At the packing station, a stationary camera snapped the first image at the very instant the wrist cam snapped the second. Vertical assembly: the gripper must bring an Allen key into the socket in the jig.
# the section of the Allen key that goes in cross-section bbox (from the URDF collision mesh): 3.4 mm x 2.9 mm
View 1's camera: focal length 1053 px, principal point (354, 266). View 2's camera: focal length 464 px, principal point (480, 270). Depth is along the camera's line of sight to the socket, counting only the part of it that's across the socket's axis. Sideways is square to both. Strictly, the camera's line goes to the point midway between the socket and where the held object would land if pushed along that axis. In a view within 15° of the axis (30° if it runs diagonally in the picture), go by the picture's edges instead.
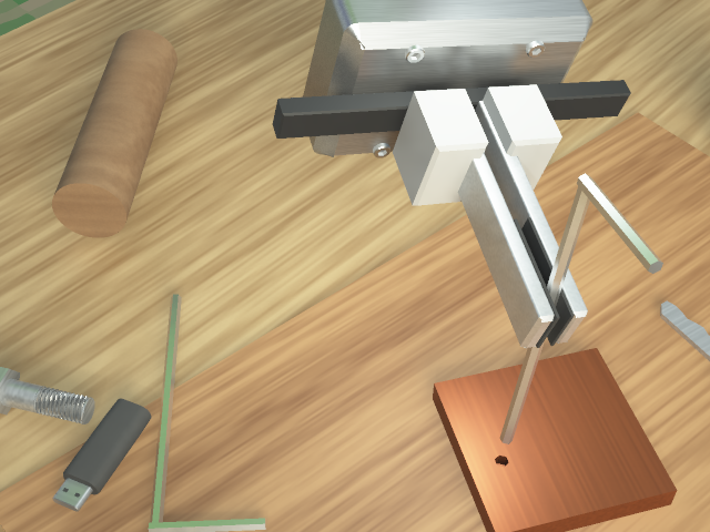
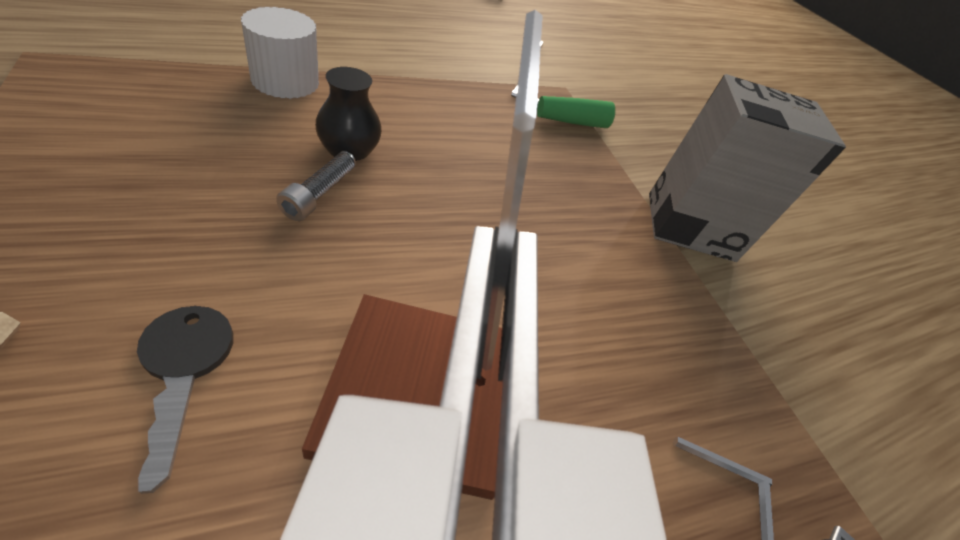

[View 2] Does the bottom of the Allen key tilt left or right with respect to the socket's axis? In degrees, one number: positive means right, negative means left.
7
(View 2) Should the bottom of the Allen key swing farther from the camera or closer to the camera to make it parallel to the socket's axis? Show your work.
If it were straight, the Allen key would be seen about 32° from end-on
It's seen about 25° from end-on
Its rear end leans 32 - 25 = 7° closer to the camera, so its bottom points farther from the camera
Answer: Closer
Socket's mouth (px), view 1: (501, 461)
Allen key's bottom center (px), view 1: (505, 440)
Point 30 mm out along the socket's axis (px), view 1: (515, 393)
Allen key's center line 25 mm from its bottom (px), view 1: (527, 372)
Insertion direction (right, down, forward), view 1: [-0.01, 0.69, 0.72]
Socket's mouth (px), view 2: (479, 380)
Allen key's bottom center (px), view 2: (486, 365)
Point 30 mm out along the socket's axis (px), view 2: (505, 324)
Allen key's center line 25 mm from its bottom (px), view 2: (493, 320)
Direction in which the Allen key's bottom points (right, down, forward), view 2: [-0.05, 0.60, 0.80]
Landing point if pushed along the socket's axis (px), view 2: (479, 381)
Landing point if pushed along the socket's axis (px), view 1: (501, 460)
